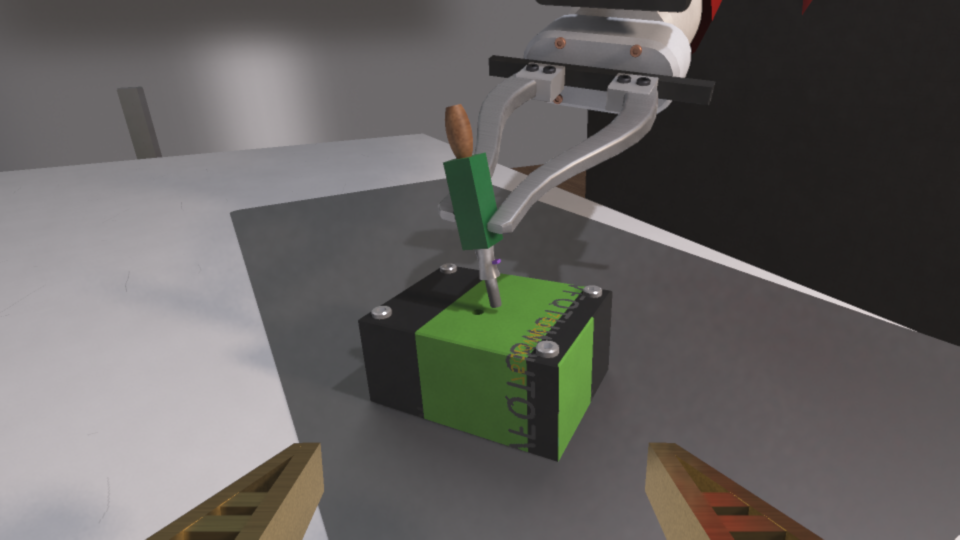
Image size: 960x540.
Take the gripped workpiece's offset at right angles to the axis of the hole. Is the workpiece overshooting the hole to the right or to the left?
right
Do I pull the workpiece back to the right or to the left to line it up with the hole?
left
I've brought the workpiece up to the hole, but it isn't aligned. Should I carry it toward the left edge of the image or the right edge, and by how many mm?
The left edge, 6 mm
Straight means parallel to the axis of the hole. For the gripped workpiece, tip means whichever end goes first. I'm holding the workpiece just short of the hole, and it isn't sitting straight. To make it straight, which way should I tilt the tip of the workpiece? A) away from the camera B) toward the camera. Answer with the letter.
A
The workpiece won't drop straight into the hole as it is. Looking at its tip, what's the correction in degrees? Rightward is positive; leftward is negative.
-9.0°
